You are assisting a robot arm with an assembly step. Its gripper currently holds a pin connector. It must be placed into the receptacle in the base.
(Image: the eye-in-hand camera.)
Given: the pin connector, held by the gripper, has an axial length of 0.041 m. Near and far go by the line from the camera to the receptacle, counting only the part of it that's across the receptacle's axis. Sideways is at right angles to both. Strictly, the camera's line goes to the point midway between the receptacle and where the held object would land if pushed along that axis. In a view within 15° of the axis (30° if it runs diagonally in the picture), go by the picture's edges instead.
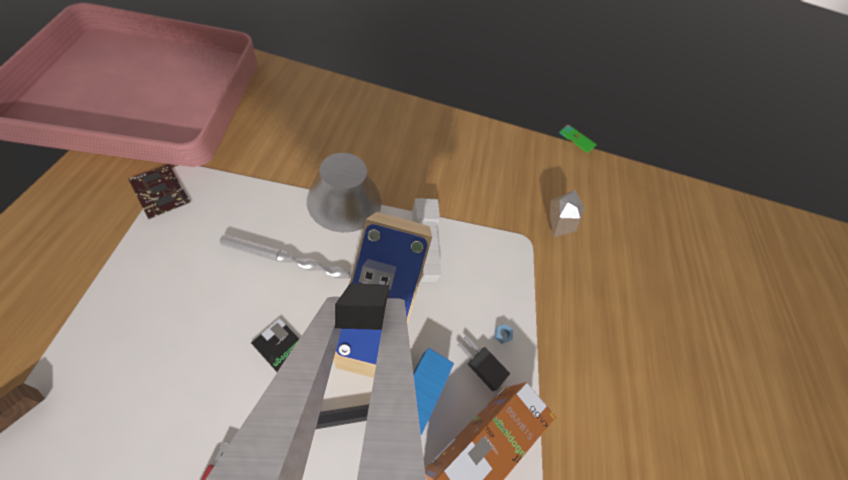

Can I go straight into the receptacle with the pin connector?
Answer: Not yet. Twist the pin connector 13° clockwise, as seen from its rear end. Then push it straight in.
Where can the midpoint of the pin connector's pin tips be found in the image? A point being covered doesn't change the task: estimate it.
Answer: [374, 283]
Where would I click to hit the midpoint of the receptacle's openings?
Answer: [376, 278]
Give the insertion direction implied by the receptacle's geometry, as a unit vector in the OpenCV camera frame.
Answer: [0.01, -0.15, 0.99]
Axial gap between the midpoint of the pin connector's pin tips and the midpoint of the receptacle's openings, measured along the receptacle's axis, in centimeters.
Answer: 0.81 cm
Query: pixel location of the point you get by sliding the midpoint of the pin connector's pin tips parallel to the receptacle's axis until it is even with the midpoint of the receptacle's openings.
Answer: [376, 278]
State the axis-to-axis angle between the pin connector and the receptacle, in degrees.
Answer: 0
